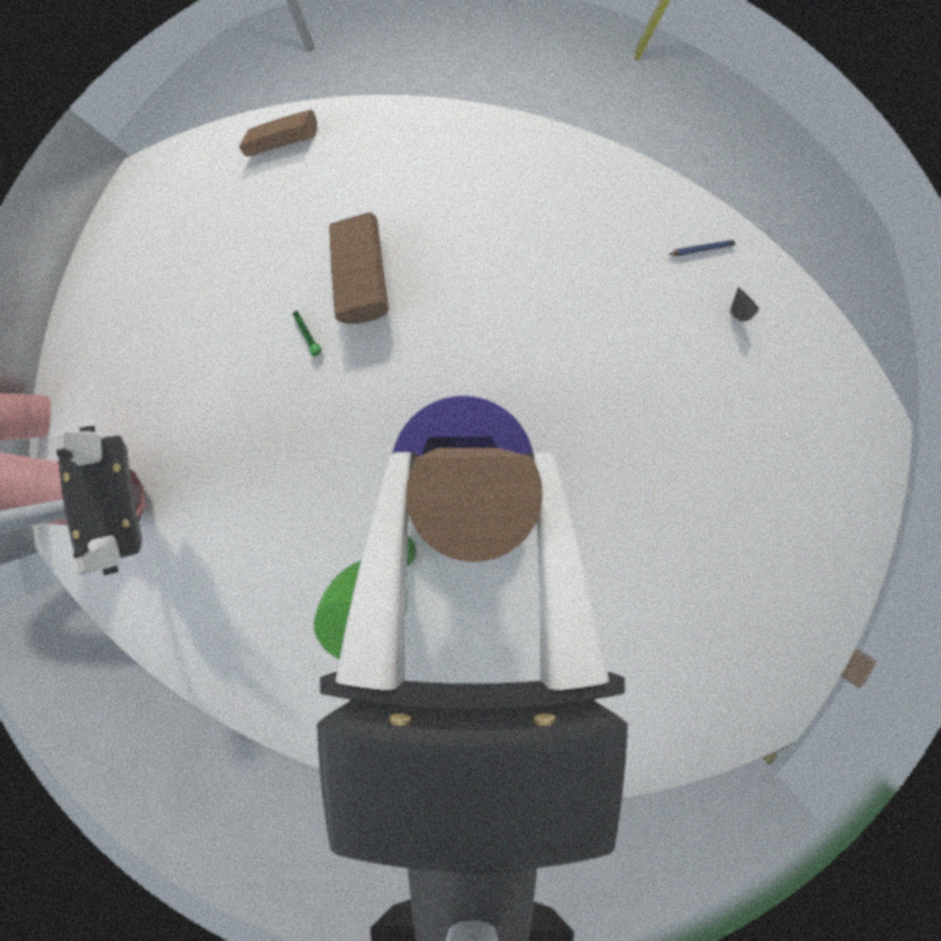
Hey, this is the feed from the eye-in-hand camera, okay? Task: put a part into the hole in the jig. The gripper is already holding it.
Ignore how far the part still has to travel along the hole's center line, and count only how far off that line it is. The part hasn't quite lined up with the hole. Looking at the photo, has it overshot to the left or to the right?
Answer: It has overshot to the right.

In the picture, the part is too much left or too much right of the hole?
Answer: Too much right

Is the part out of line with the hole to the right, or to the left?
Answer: right

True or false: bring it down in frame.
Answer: False
